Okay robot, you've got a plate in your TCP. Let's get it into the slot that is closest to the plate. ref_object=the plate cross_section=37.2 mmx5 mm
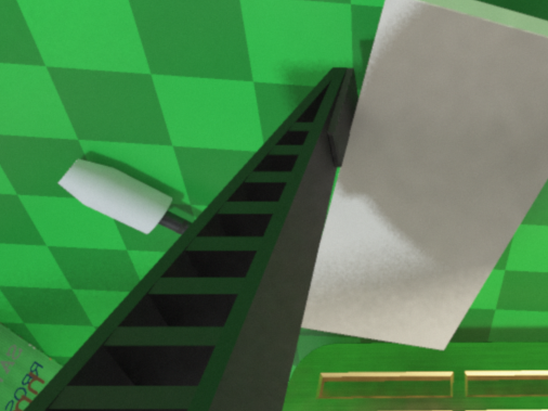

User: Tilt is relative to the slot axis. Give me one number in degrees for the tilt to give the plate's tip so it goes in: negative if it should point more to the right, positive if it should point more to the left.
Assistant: -17°
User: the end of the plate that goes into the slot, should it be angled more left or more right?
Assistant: right
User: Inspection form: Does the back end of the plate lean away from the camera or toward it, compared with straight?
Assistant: The back end leans 6° toward the camera.
